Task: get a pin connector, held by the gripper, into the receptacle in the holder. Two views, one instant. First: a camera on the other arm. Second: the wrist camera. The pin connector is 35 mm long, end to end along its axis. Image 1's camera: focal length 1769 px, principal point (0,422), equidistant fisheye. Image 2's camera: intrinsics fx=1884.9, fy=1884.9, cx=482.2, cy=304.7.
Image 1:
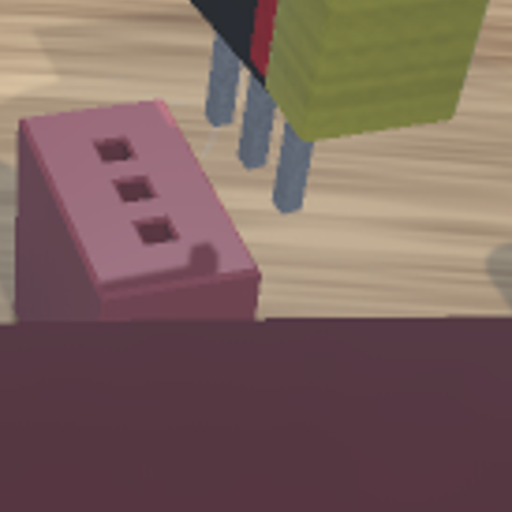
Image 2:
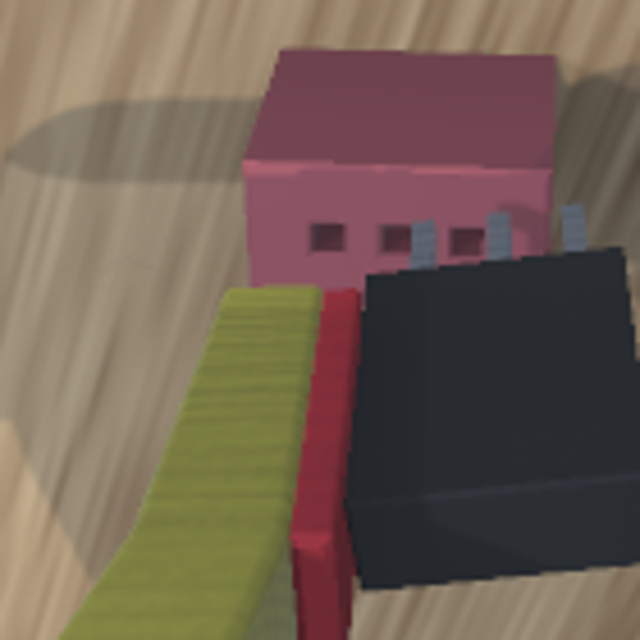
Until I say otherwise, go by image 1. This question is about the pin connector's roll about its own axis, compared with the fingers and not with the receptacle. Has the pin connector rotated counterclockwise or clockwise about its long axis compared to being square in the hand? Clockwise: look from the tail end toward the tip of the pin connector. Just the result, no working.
Counterclockwise
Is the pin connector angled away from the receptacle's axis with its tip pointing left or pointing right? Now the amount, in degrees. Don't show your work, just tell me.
1.2° left
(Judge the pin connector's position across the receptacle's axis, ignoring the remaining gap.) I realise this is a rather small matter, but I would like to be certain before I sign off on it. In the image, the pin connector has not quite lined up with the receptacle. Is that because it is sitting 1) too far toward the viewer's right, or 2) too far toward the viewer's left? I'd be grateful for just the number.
1
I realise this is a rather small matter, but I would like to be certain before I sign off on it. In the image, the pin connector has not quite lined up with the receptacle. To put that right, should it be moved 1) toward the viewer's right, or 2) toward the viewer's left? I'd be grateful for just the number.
2
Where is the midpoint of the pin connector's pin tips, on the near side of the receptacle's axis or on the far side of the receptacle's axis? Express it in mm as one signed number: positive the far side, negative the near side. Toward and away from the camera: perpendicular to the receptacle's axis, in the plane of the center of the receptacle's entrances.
-4.7
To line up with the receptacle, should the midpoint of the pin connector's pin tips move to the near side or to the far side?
Far side
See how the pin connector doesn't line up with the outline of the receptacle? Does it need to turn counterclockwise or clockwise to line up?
clockwise
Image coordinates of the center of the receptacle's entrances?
(134,188)
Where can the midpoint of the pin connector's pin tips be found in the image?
(251,161)
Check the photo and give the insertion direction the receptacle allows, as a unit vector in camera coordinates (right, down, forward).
[-0.01, 0.70, 0.72]
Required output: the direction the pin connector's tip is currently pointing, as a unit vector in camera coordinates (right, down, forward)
[-0.03, 0.67, 0.74]
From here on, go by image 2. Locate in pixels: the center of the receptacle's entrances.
(397,242)
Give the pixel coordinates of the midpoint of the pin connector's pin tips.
(498,222)
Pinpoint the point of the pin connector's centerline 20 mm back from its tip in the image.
(501,382)
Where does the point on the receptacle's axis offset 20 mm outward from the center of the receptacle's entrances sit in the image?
(372,393)
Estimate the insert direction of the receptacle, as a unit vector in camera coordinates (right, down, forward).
[0.04, -0.51, 0.86]
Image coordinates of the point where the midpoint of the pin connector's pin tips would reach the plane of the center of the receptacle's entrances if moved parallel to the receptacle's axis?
(502,174)
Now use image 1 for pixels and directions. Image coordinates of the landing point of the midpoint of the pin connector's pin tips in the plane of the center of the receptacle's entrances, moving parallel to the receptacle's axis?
(241,239)
